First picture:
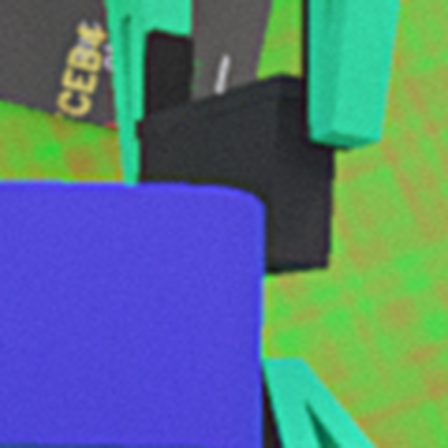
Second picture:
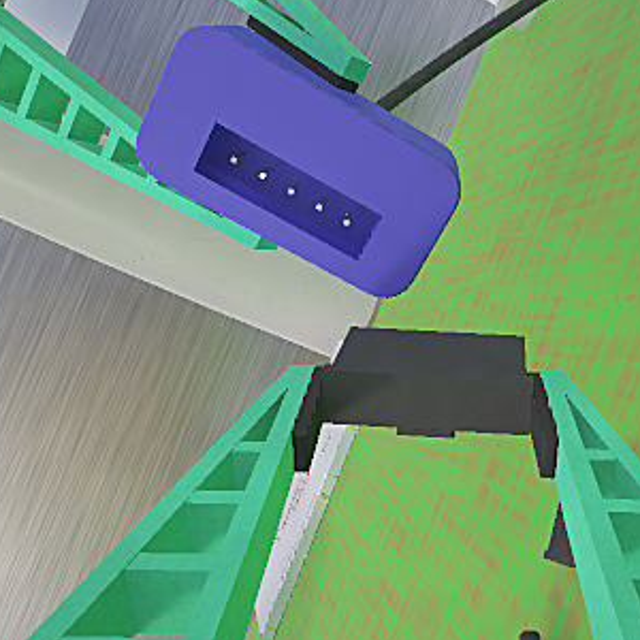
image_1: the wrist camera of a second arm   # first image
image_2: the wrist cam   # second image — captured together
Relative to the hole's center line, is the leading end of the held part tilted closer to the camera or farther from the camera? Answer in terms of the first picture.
Farther
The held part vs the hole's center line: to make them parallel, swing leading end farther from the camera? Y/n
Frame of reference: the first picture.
No
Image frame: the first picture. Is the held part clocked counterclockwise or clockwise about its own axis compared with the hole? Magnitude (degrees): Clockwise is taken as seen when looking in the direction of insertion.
28° counterclockwise
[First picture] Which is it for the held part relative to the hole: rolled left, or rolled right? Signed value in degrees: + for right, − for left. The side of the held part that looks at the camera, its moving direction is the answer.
+28
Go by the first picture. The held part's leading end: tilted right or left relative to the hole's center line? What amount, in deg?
2° left
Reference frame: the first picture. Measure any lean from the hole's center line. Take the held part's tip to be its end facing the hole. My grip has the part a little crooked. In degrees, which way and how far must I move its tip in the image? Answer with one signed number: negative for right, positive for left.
-2°
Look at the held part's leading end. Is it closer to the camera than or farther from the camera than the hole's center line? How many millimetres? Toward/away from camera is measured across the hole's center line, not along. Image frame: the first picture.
28.3 mm farther
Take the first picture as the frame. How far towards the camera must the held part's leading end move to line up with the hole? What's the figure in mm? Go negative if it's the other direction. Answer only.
+28.3
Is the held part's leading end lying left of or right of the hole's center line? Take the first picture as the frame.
Right
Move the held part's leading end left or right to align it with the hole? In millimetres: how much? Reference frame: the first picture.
7.0 mm left
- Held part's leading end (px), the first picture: [224, 275]
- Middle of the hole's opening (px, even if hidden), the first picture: [141, 250]
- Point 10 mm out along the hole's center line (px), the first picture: [144, 120]
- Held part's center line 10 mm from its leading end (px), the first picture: [230, 171]
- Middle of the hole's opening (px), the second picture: [289, 193]
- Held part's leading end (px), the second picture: [436, 352]
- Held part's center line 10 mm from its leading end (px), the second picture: [430, 381]
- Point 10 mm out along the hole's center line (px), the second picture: [275, 209]
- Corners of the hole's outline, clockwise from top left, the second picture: [215, 121], [383, 216], [358, 261], [193, 170]
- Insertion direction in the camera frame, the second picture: [-0.01, -0.39, 0.92]
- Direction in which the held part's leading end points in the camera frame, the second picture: [0.06, -0.38, 0.92]
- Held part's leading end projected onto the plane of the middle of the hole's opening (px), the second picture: [436, 343]
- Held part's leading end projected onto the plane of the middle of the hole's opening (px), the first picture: [223, 311]
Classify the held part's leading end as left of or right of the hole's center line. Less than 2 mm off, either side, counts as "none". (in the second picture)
Right
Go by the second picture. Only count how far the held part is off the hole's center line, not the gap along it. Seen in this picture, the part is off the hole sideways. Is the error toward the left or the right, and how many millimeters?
Toward the right, 25.1 mm
